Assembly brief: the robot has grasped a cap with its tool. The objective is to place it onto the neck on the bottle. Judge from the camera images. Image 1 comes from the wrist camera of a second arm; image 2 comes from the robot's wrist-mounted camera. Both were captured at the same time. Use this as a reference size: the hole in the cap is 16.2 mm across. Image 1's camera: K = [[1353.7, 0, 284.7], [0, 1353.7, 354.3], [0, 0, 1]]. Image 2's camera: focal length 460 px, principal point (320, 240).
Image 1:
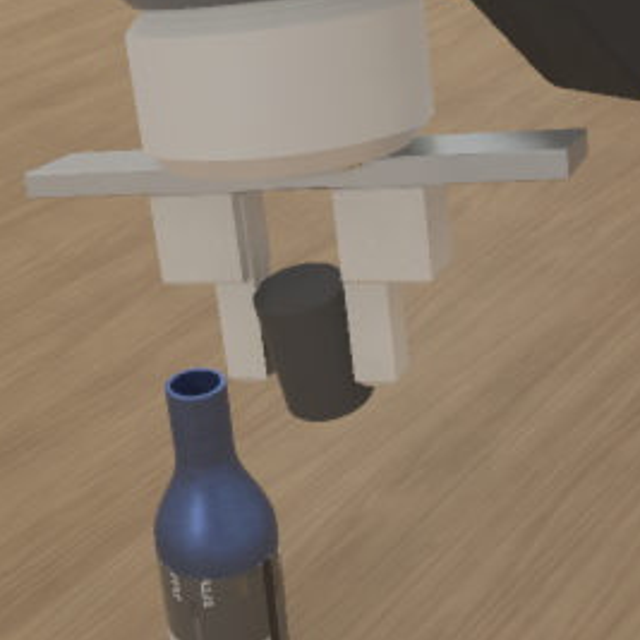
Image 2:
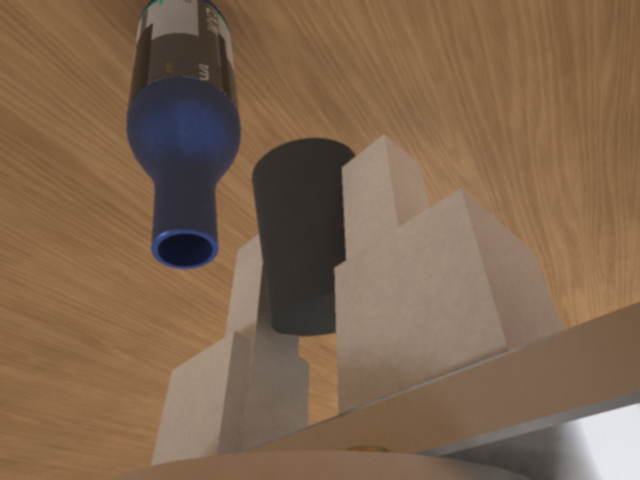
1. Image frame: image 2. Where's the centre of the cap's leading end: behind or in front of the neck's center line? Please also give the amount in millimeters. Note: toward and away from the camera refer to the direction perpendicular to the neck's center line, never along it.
in front, 25.4 mm
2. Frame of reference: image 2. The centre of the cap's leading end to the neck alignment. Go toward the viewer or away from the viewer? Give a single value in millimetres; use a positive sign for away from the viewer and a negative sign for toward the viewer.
25.4
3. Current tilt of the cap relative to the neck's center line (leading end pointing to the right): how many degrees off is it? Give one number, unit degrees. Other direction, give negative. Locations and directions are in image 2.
-1
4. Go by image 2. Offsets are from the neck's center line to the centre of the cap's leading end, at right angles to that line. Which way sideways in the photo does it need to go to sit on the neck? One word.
left
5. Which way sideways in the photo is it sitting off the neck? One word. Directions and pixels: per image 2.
right
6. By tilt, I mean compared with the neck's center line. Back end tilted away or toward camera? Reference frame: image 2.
away
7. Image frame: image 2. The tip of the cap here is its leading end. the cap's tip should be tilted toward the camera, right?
no
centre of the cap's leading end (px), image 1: (330, 394)
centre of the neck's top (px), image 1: (195, 383)
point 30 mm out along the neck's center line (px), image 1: (180, 271)
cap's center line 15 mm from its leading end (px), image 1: (314, 340)
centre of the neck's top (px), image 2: (185, 250)
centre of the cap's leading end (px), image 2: (305, 172)
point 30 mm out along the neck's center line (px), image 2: (185, 373)
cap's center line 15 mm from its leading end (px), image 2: (318, 240)
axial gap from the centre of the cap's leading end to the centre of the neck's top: 4.3 mm
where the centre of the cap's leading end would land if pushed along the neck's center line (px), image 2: (301, 157)
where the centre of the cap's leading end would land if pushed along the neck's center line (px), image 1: (331, 410)
